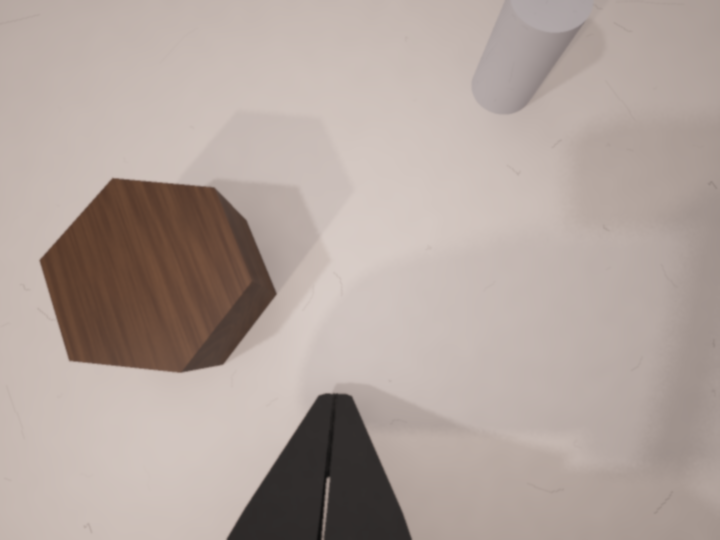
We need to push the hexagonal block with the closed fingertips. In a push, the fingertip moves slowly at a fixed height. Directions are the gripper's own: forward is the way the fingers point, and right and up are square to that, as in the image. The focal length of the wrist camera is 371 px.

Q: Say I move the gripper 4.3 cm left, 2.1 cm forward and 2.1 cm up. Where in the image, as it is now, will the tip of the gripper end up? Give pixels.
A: (226, 312)

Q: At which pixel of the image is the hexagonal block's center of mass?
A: (172, 279)

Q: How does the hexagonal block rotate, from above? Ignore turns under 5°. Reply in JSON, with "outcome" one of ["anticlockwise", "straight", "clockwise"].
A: {"outcome": "straight"}
